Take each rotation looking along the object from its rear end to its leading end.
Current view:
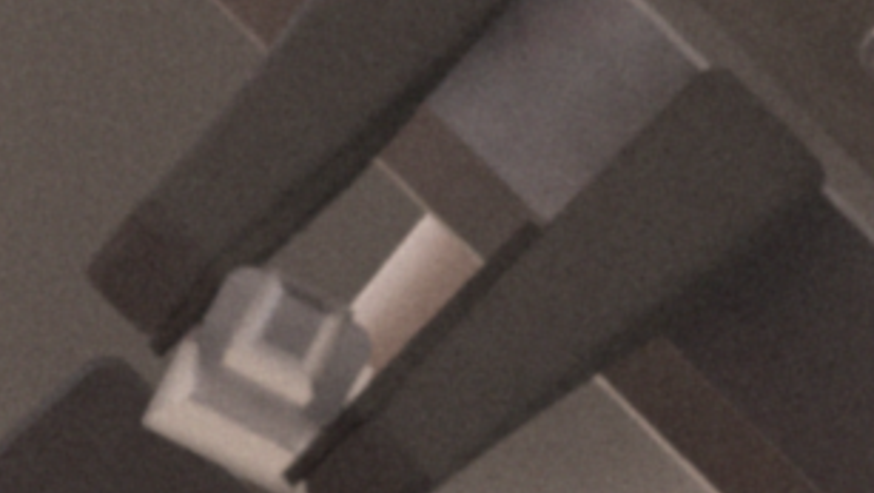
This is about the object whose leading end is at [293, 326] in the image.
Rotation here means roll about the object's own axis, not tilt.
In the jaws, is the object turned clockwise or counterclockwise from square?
clockwise

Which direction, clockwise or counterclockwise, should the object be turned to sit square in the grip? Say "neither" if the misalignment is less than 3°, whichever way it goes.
counterclockwise
